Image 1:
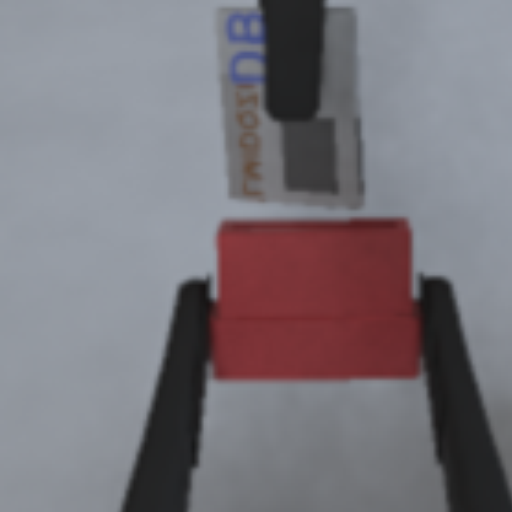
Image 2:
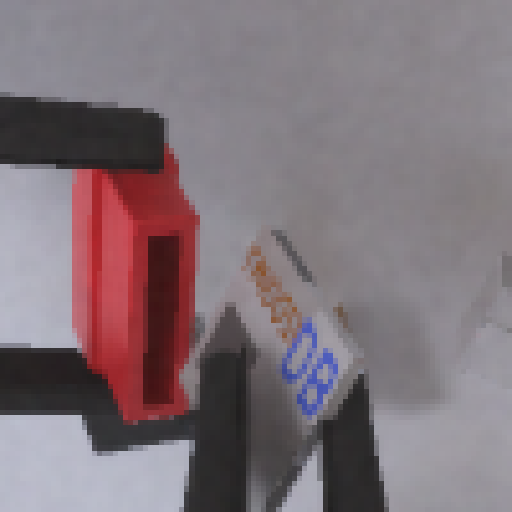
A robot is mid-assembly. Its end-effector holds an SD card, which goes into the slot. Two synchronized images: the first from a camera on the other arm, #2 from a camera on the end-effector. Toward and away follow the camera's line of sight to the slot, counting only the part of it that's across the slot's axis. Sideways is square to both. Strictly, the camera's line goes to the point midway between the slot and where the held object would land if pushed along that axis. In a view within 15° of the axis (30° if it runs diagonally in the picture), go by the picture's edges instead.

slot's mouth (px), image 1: (314, 225)
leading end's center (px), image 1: (295, 202)
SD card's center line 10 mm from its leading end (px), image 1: (291, 144)
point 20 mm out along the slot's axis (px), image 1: (312, 100)
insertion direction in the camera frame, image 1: [0.02, 0.97, 0.23]
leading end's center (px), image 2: (227, 301)
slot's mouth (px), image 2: (161, 323)
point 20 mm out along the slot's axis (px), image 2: (209, 416)
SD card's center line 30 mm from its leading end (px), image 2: (302, 437)
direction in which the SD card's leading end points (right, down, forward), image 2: [-0.28, -0.44, 0.85]
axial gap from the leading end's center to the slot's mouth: 1.6 mm
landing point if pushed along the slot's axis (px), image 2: (223, 294)
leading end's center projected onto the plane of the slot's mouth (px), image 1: (295, 212)

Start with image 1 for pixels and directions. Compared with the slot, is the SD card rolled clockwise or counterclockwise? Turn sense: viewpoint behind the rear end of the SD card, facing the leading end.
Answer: clockwise

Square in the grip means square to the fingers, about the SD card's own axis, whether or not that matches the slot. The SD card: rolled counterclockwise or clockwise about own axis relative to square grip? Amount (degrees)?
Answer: clockwise, 30 degrees

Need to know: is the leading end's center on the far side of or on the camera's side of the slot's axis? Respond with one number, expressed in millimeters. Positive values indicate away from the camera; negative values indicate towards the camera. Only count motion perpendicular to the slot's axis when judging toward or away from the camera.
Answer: +8.2

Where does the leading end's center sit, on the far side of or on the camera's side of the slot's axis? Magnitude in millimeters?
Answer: far side, 8.2 mm
